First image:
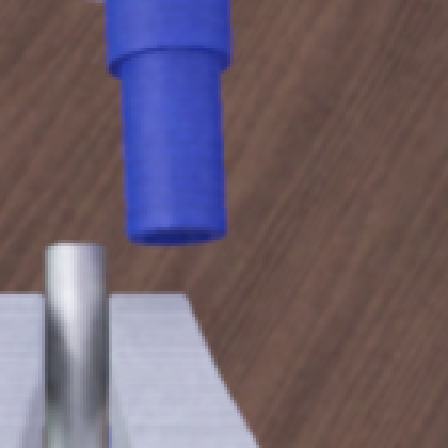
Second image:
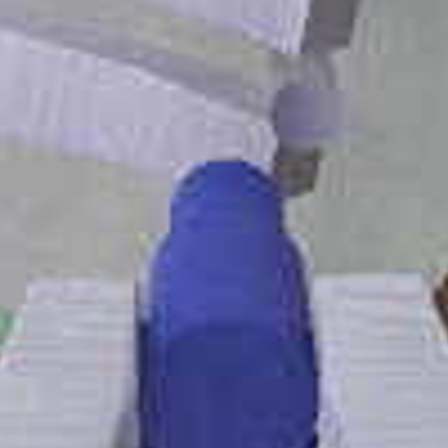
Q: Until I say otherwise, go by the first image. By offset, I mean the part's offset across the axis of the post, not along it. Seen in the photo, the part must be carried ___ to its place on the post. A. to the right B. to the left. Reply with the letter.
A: B
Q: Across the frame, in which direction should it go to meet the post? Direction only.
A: left
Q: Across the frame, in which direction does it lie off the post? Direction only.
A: right
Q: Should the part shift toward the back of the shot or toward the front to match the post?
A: Toward the back
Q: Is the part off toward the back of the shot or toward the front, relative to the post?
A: Toward the front
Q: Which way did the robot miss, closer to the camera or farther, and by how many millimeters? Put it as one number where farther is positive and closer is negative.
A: -5.2 mm
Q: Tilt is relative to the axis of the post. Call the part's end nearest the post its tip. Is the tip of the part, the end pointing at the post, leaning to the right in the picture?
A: Yes
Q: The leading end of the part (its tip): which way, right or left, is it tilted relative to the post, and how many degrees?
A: Right, 2.1°
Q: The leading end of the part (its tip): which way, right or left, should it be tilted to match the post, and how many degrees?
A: Left, 2.1°
